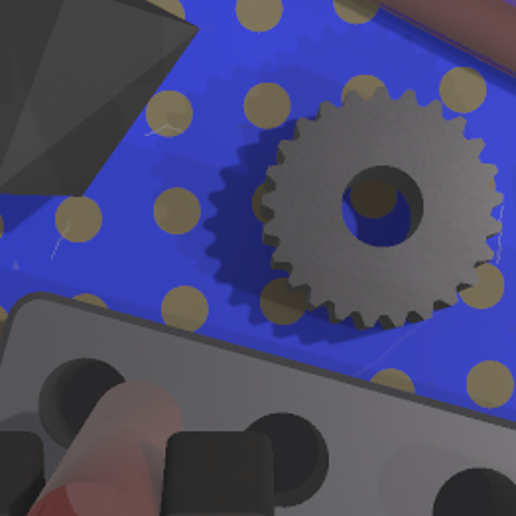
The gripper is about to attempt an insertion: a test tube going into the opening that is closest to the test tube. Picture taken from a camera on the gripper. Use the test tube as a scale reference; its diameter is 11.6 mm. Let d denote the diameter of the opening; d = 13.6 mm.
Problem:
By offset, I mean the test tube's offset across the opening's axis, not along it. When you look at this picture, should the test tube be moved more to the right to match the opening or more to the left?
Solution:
left
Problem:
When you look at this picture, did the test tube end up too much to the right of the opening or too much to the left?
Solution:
right
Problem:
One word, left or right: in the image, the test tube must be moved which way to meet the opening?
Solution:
left
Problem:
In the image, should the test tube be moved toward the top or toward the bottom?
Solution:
Top
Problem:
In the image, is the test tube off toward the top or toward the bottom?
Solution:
Bottom
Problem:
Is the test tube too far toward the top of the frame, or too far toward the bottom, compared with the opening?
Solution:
Too far toward the bottom
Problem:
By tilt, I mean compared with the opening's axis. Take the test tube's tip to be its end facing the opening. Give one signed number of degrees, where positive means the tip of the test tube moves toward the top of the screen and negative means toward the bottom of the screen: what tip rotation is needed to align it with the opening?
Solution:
-6
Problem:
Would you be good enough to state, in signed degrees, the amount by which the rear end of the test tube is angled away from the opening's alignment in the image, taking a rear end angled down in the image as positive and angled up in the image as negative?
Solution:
+6°
